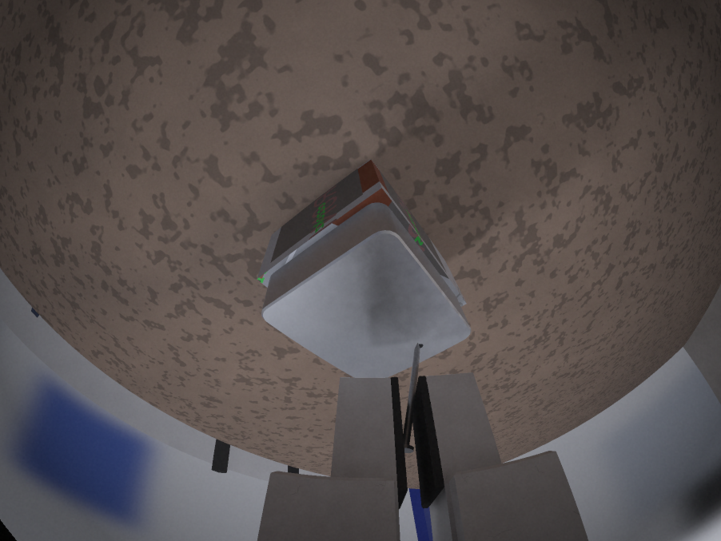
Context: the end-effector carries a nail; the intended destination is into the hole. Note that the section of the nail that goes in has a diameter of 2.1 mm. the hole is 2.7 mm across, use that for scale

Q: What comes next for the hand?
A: Tilt the nail's tail end 16° right and 7° away from the camera, pivoting on its tip. Move the nail 4.9 mm away from the camera. Then slide it straight in.
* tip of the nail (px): [417, 343]
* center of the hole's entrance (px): [419, 346]
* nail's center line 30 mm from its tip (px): [408, 424]
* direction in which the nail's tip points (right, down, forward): [0.19, -0.50, 0.84]
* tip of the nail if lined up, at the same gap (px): [420, 350]
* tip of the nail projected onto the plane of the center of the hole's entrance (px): [416, 338]
